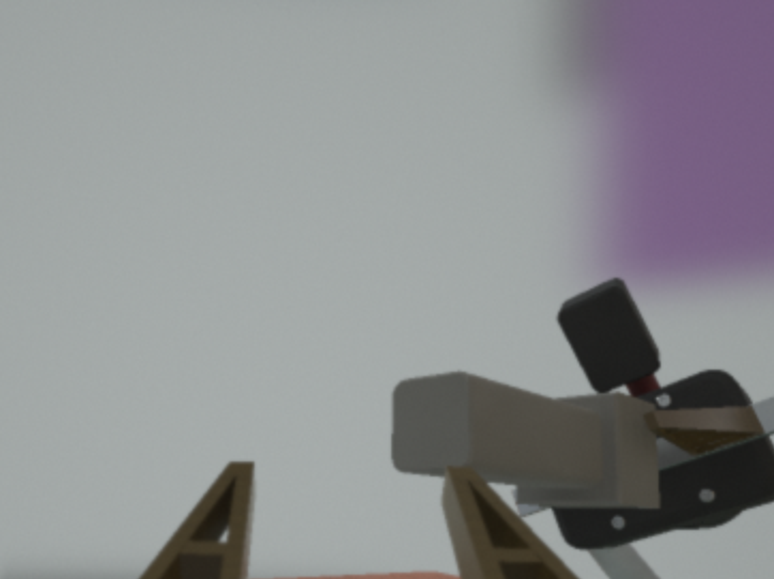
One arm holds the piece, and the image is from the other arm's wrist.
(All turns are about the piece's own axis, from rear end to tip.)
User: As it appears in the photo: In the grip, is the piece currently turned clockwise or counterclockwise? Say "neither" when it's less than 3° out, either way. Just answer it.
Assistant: Clockwise

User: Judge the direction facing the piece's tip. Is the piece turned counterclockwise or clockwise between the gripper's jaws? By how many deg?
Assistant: Clockwise, 19.2°

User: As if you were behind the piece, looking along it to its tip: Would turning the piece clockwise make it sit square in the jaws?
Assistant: Yes

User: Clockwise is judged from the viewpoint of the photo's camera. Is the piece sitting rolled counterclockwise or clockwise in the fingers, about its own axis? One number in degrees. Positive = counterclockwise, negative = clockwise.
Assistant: -19.2
